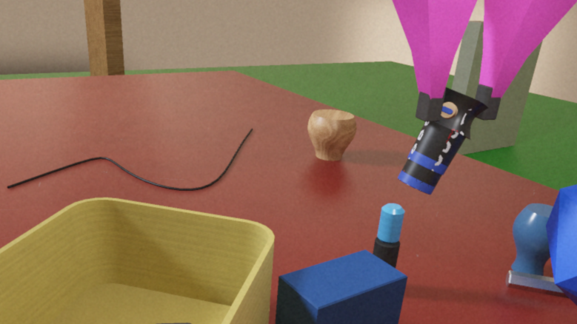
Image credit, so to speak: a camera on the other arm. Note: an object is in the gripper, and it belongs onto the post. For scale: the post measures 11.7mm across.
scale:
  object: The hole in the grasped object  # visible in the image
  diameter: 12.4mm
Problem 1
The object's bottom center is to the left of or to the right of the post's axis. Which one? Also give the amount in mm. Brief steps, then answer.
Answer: Bottom at [414, 186], post at [393, 206]
Gap along the axis ≈ 15.1 mm
Pushed straight on, it lands at [408, 214]
Its miss has a component of 16.1 px right
Scale that way ≈ 2.04 px/mm
Offset = 16.1 / 2.04 = 7.9 mm
So: 7.9 mm right
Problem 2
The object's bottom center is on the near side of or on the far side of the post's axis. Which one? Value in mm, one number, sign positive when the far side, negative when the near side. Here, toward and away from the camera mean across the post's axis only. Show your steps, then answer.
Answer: Bottom at [414, 186], post at [393, 206]
Gap along the axis ≈ 15.1 mm
Pushed straight on, it lands at [408, 214]
Its miss has a component of 5.6 px to the near side
Scale that way ≈ 0.77 px/mm
Offset = 5.6 / 0.77 = 7.3 mm
So: -7.3
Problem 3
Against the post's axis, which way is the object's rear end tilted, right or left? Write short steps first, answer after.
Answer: Bottom at [414, 186]
30 mm back along its center line: [445, 130]
If it were straight, that would be at [425, 126]
The difference has a component of 20.4 px right
At about 2.24 px/mm, that's 20.4 / 2.24 = 9.1 mm
Its rear end leans asin(9.1 / 30) = 18° that way, so its bottom points left
So: Right
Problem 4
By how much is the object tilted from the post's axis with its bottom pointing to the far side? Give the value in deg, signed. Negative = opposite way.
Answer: -15
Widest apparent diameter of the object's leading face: 37 px
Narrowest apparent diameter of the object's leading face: 3 px
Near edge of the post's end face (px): [393, 209]
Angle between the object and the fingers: 23°
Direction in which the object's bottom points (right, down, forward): [-0.42, 0.87, 0.25]
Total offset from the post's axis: 10.7 mm
